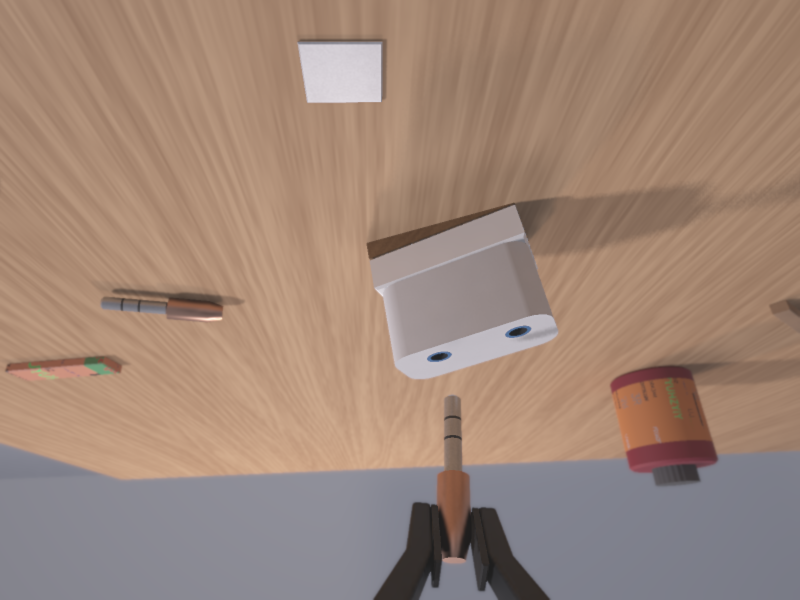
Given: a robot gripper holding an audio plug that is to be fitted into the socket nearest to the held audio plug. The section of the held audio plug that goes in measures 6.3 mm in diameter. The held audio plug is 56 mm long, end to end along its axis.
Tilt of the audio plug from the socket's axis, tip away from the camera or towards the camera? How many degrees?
13° away
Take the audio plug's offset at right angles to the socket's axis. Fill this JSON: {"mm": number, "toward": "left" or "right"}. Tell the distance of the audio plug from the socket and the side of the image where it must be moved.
{"mm": 1.5, "toward": "left"}
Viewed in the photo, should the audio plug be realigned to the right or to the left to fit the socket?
Left
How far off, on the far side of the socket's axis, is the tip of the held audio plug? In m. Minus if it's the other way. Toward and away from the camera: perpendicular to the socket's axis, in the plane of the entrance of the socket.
-0.0007
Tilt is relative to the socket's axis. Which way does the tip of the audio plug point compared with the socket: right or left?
Right
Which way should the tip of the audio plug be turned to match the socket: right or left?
Left
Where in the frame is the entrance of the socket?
[439, 356]
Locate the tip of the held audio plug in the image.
[452, 397]
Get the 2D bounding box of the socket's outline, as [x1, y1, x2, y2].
[430, 353, 448, 360]
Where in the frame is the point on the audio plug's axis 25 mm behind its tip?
[453, 462]
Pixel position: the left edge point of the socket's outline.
[430, 358]
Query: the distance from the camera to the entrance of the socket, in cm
20.4 cm
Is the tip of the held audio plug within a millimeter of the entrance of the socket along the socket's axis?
no
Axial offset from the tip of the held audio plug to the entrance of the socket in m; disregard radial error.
0.0173 m
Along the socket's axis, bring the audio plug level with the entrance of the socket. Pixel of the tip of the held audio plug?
[443, 355]
